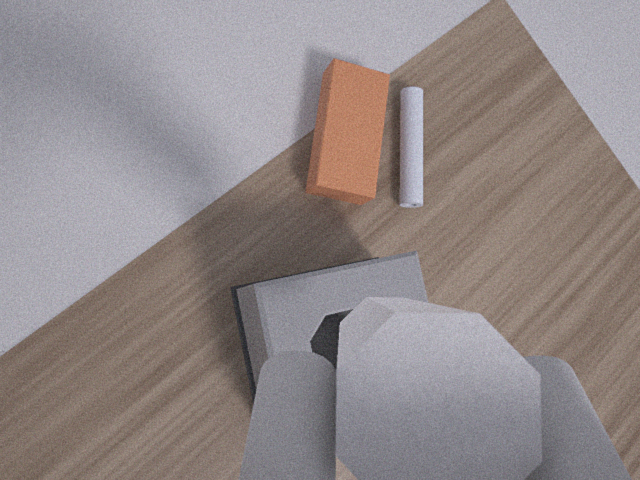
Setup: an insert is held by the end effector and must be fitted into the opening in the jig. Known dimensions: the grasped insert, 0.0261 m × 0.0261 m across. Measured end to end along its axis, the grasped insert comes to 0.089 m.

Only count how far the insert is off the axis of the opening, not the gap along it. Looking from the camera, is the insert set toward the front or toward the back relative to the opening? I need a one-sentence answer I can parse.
It is set toward the front.
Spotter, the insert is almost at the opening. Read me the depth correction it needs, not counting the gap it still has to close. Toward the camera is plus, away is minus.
-5.4 mm
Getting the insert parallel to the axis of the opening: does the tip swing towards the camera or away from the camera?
Towards
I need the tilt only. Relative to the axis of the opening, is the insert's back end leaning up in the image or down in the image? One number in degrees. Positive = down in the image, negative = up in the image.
+5.9
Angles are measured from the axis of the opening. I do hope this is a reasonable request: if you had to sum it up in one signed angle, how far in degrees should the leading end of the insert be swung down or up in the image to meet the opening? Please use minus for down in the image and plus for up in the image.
-5.9°
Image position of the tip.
(384, 342)
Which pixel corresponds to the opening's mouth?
(347, 348)
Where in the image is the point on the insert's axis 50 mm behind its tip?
(403, 368)
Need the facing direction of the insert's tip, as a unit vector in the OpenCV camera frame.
[0.04, 0.08, 1.00]
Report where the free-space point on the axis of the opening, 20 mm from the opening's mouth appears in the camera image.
(368, 351)
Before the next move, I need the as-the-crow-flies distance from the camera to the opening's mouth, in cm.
20.5 cm
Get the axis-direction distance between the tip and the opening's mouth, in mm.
44.2 mm
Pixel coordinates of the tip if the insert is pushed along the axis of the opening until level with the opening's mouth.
(335, 337)
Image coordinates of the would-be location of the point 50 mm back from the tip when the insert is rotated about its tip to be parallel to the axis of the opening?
(484, 352)
